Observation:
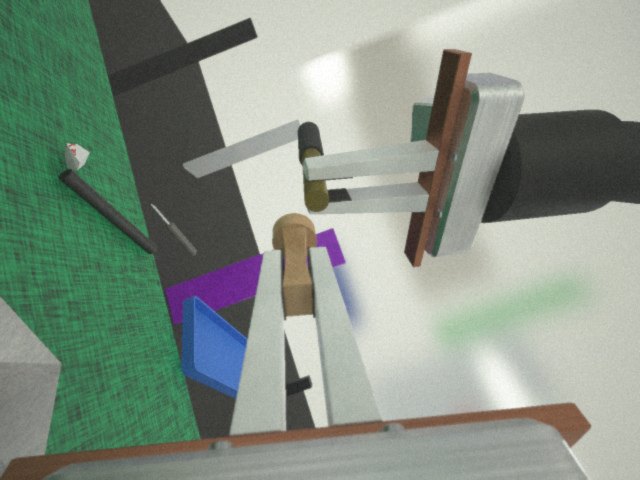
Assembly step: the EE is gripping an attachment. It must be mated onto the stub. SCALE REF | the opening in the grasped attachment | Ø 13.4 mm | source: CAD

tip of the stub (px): (316, 201)
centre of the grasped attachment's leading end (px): (293, 231)
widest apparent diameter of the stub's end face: 25 px
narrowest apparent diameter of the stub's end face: 22 px
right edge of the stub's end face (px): (329, 200)
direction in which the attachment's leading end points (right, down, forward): [-0.09, -0.58, 0.81]
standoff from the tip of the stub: 20.1 mm
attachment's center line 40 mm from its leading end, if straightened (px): (294, 292)
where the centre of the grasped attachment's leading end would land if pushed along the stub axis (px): (293, 209)

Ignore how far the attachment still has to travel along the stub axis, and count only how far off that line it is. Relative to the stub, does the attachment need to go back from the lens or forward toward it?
Forward toward the lens, 3.8 mm.

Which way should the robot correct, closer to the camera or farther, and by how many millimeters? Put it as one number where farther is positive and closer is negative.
-3.8 mm

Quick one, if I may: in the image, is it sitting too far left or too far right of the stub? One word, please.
left

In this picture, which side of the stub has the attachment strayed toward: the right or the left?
It has strayed toward the left.
